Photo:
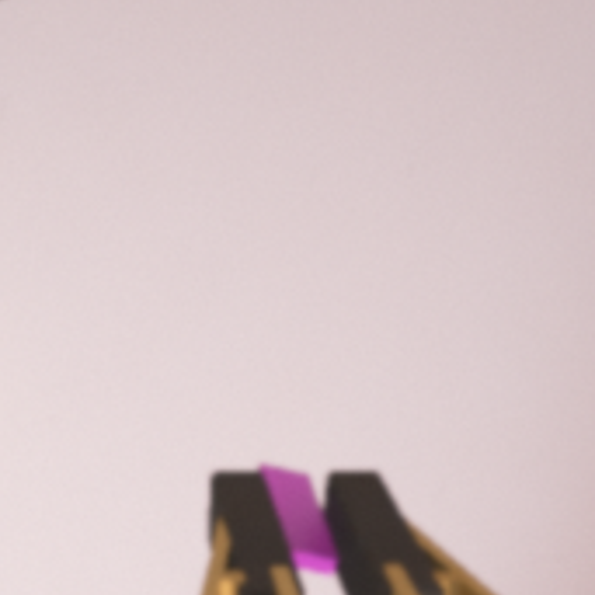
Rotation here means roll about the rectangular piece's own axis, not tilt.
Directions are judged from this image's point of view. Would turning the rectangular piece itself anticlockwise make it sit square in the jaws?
yes
